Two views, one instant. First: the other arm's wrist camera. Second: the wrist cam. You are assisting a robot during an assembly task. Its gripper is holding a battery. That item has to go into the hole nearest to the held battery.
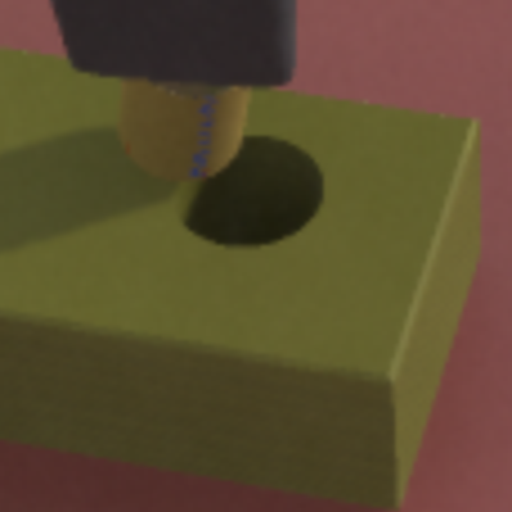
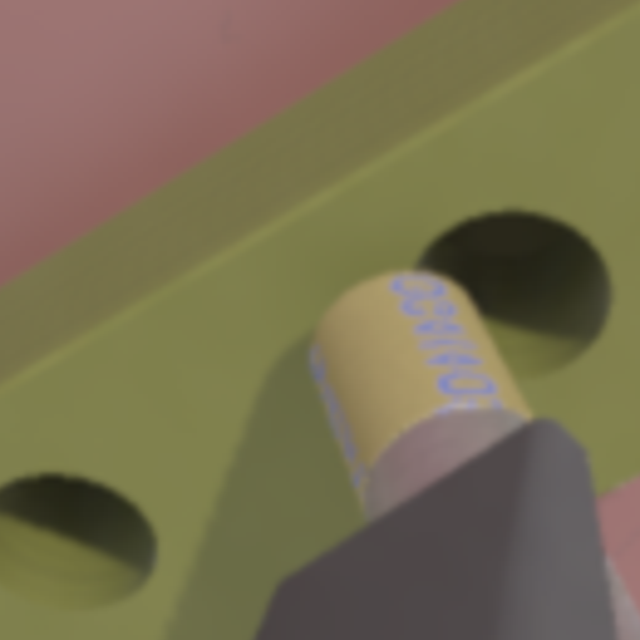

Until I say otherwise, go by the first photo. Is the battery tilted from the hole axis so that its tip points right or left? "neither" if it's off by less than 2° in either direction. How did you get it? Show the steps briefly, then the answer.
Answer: Tip at (179, 129)
10 mm back along its center line: (189, 63)
If it were straight, that would be at (169, 40)
The difference has a component of 17.9 px right
At about 12.29 px/mm, that's 17.9 / 12.29 = 1.5 mm
Its tail end leans asin(1.5 / 10) = 9° that way, so its tip points left
Answer: left
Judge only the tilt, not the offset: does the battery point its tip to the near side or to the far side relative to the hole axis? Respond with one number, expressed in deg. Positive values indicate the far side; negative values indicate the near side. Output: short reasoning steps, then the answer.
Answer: If it were straight, the battery would be seen about 46° from end-on
It's seen about 32° from end-on
Its tail end leans 46 - 32 = 14° to the near side, so its tip points to the far side
Answer: 14
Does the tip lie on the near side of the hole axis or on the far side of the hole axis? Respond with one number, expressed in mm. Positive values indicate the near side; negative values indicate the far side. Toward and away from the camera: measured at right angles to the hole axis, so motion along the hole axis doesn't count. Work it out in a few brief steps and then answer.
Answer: The first photo: tip at (179, 129), hole at (248, 190)
The second photo: tip at (393, 340), hole at (510, 298)
Let g be the gap along the axis, d the offset away from the first photo's camera, and s the offset to the right in the first photo
s ≈ -5.2 mm
In the first photo it looks 5.5 mm out along the axis: 0.7 g + 0.72 d + 0.01 s = 5.5
In the second photo it looks 2.1 mm out along the axis: 0.55 g - 0.54 d - 0.64 s = 2.1
Solving: g = 2.7 mm, d = 5.1 mm
Answer: -5.1
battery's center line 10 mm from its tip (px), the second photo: (439, 443)
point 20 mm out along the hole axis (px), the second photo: (524, 515)
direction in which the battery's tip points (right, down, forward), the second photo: [-0.31, -0.55, 0.78]
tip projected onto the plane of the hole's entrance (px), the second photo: (394, 315)
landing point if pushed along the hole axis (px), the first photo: (182, 153)
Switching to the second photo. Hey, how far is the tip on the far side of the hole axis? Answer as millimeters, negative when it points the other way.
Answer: 1.2
